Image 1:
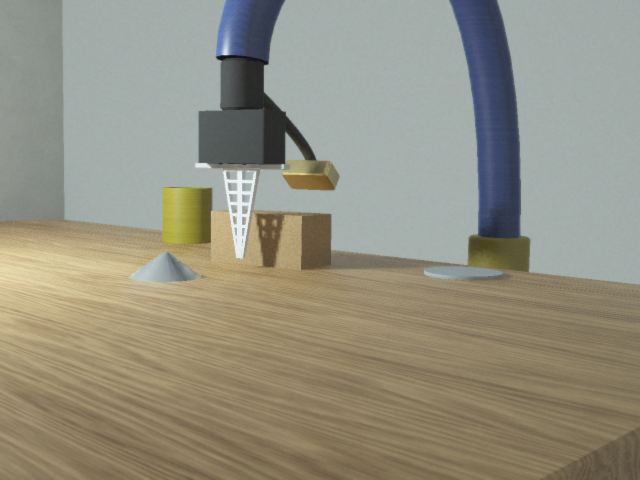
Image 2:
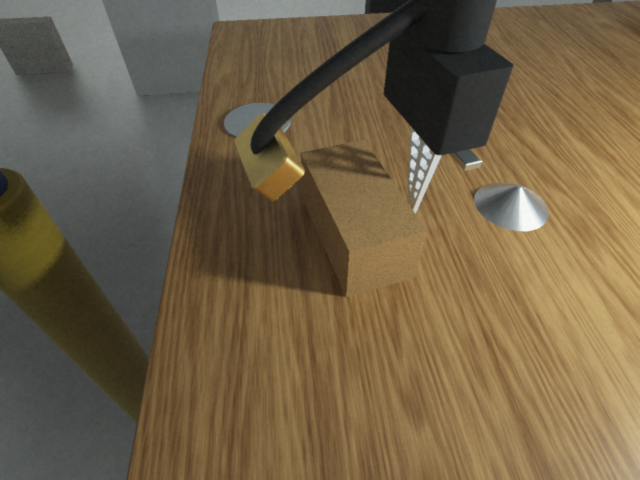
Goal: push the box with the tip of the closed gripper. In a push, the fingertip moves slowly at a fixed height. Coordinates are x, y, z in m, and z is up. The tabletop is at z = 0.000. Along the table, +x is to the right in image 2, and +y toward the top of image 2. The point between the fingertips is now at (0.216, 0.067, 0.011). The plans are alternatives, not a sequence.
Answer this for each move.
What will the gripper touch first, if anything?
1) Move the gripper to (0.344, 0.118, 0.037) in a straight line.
Nothing
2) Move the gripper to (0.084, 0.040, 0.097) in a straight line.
The box
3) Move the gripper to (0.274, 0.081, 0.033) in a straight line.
Nothing
